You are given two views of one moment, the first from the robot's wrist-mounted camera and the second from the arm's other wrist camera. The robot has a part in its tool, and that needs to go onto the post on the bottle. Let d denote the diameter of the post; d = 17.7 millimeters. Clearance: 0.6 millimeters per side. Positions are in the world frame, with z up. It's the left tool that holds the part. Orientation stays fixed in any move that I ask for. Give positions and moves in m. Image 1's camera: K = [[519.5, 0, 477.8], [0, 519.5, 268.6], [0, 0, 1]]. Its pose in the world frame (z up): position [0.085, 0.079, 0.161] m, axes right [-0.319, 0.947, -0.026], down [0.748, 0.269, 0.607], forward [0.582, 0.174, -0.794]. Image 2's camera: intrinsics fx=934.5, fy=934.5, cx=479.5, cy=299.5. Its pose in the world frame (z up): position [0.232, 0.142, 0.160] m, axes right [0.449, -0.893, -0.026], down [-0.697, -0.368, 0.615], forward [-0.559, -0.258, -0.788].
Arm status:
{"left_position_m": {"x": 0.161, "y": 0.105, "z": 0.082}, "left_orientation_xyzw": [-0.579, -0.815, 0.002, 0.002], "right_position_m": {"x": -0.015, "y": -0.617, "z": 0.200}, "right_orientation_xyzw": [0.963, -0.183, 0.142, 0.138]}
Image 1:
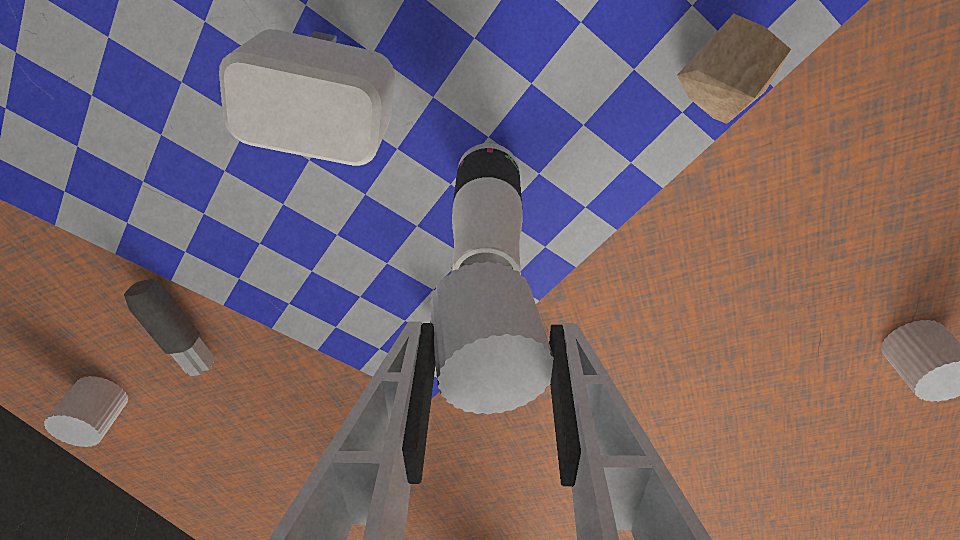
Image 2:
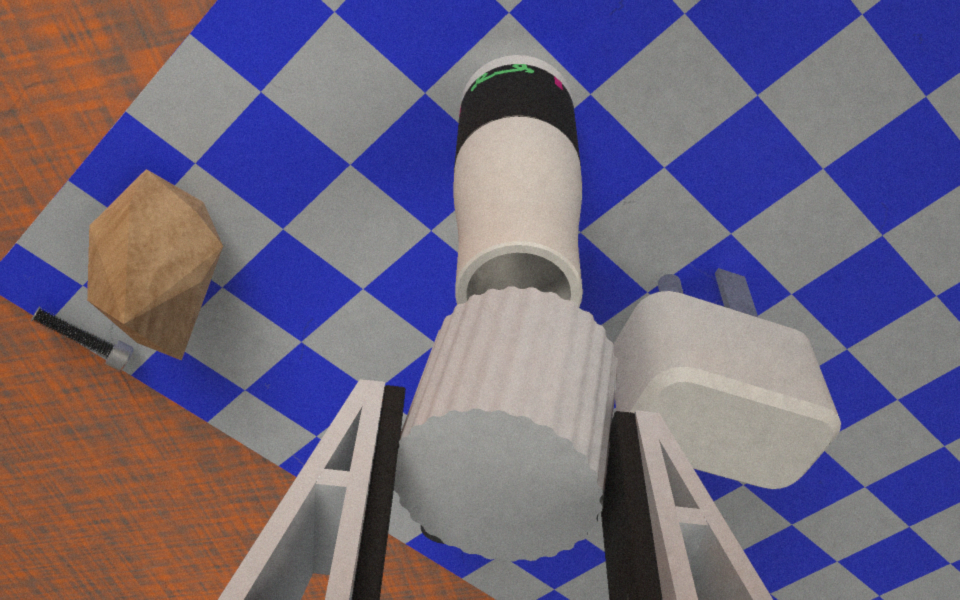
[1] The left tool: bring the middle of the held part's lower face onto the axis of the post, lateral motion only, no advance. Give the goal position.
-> {"x": 0.162, "y": 0.106, "z": 0.082}
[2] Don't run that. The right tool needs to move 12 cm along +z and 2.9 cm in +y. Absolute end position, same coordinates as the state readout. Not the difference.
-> {"x": -0.015, "y": -0.588, "z": 0.320}
